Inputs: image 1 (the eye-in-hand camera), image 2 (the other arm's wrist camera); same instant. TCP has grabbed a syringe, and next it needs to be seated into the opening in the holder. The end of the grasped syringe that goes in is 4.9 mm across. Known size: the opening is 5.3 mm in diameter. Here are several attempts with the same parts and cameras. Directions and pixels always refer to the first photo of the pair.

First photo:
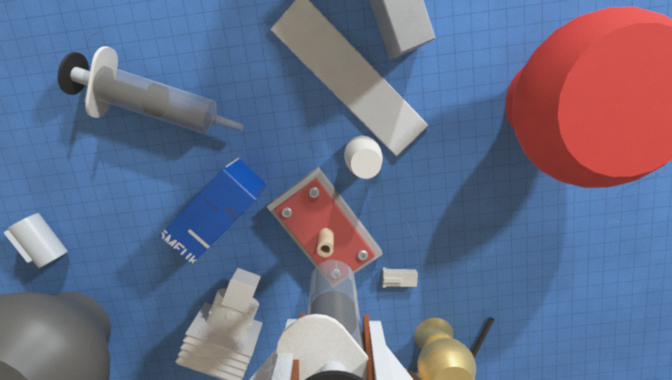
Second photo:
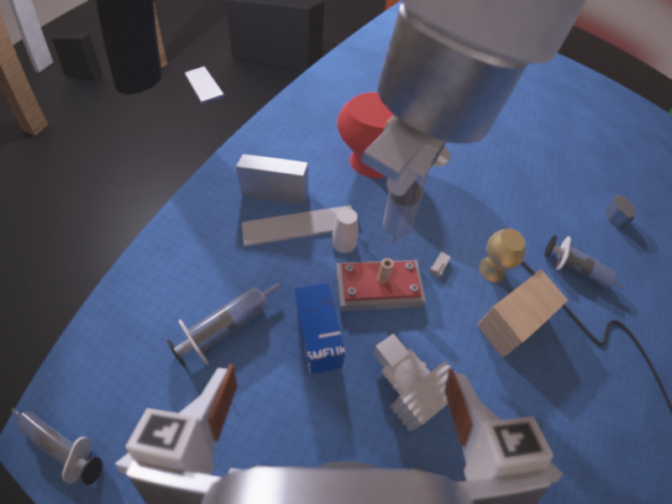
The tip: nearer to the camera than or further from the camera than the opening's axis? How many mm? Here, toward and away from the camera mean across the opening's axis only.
nearer, 1 mm

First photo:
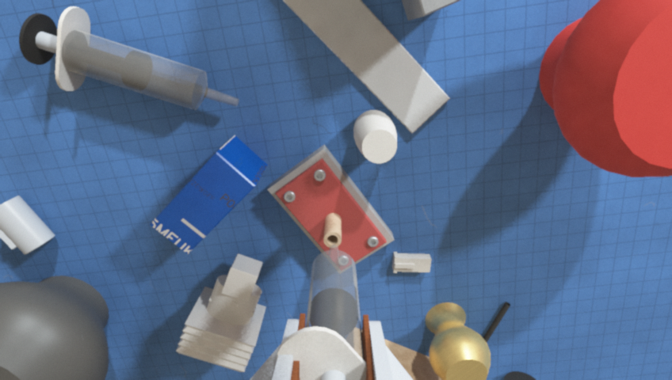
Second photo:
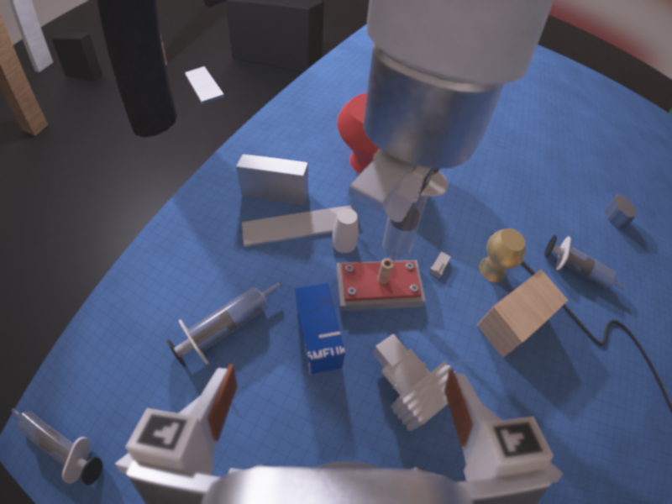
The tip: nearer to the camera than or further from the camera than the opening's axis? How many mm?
further, 3 mm

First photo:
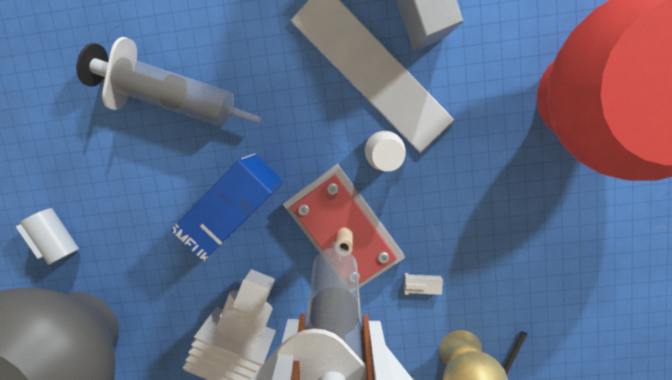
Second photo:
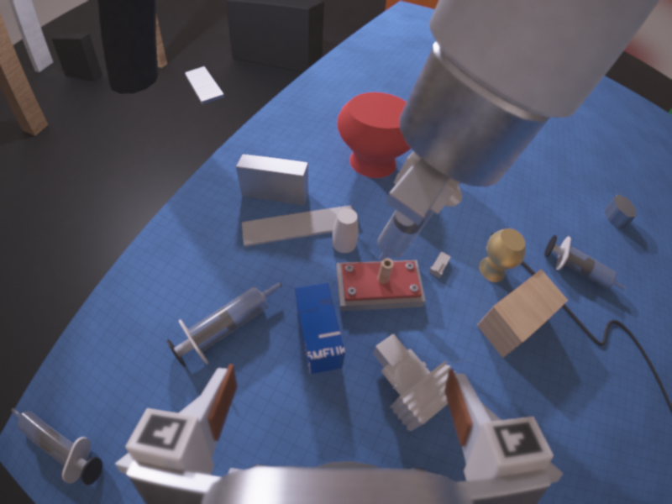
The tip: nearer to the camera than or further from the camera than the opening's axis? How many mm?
nearer, 3 mm

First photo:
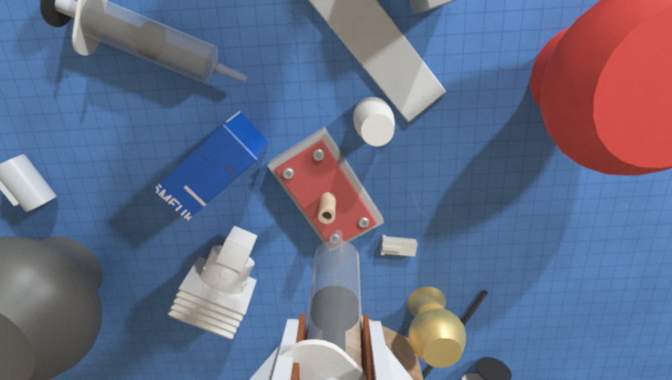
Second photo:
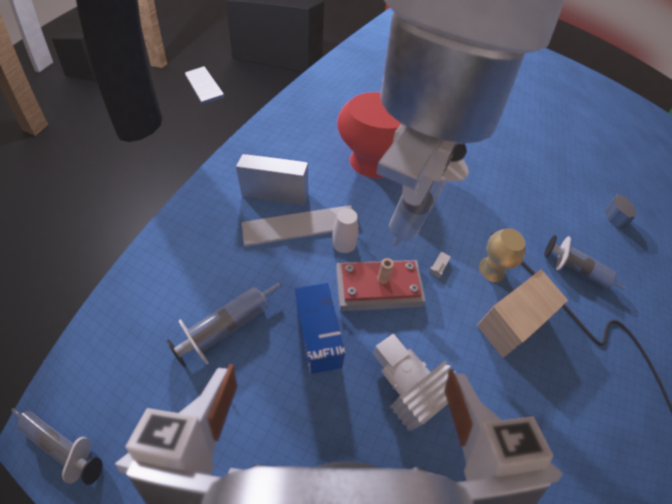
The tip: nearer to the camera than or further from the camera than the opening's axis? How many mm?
0 mm
